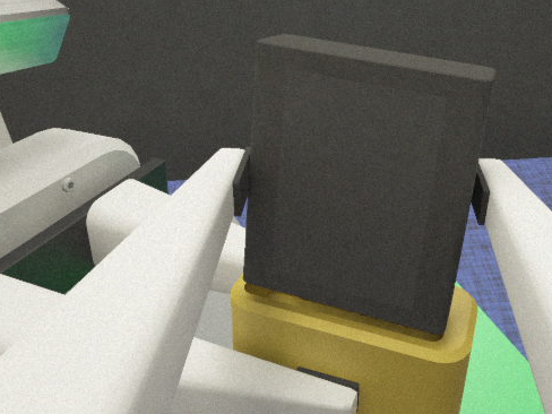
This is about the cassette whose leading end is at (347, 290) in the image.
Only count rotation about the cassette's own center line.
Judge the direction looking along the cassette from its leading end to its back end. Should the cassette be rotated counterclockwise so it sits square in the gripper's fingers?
no
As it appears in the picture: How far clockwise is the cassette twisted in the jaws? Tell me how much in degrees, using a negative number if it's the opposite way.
+16.5
